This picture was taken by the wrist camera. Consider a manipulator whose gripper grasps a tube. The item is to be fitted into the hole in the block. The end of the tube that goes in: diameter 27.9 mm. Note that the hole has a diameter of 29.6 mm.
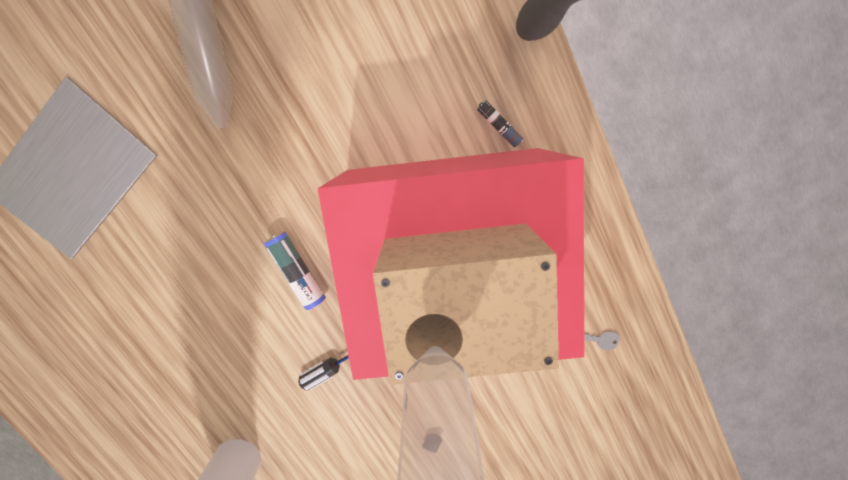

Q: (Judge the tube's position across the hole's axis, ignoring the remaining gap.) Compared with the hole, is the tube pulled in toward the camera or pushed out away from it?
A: Pushed out
